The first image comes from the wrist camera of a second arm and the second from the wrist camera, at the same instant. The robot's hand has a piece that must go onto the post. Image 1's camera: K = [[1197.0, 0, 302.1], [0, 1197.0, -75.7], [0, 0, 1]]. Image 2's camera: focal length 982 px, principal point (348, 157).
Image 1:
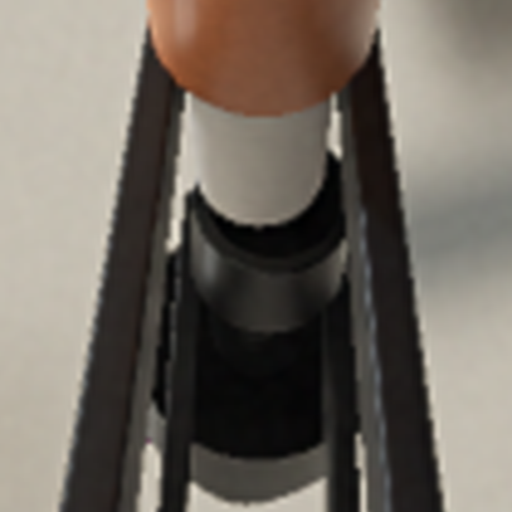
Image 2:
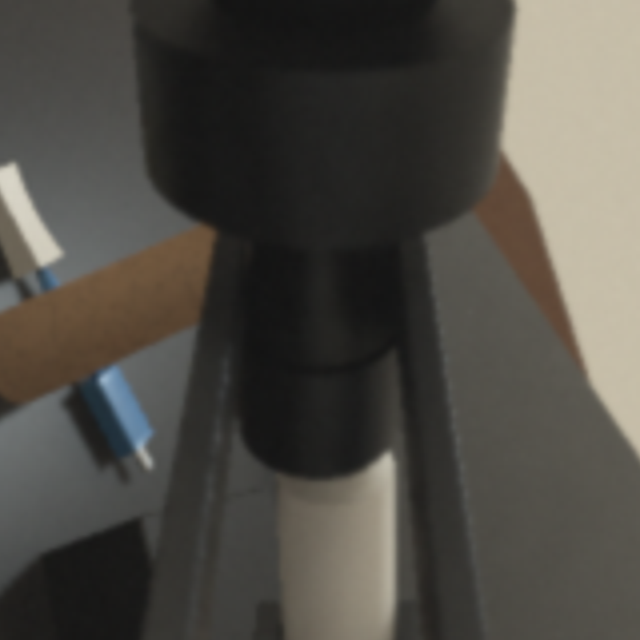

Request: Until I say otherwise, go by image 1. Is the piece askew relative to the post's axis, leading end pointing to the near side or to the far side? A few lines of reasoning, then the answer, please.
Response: Leading end at (274, 196)
50 mm back along its center line: (254, 373)
If it were straight, that would be at (268, 315)
The difference has a component of 59.2 px to the near side
At about 7.09 px/mm, that's 59.2 / 7.09 = 8.3 mm
Its tail end leans asin(8.3 / 50) = 10° that way, so its leading end points to the far side
Answer: Far side
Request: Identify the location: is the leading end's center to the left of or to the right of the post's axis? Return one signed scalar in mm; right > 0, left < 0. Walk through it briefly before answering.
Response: Leading end at (274, 196), post at (259, 169)
Gap along the axis ≈ 5.4 mm
Pushed straight on, it lands at (275, 179)
Its miss has a component of 16.0 px right
Scale that way ≈ 9.19 px/mm
Offset = 16.0 / 9.19 = 1.7 mm
Answer: 1.7
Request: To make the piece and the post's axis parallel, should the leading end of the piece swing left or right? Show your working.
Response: Leading end at (274, 196)
50 mm back along its center line: (254, 373)
If it were straight, that would be at (268, 315)
The difference has a component of 12.2 px left
At about 6.89 px/mm, that's 12.2 / 6.89 = 1.8 mm
Its tail end leans asin(1.8 / 50) = 2° that way, so its leading end points right
Answer: Left
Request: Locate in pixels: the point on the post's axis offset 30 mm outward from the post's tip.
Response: (258, 254)
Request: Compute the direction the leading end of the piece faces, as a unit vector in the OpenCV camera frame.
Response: [0.08, -0.67, -0.74]
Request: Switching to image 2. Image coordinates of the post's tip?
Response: (334, 452)
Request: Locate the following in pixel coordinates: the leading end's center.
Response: (318, 419)
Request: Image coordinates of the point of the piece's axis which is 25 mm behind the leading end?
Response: (321, 239)
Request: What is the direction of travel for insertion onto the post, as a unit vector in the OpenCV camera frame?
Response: [0.01, 0.94, 0.34]
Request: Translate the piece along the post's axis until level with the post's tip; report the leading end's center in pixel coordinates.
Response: (319, 458)
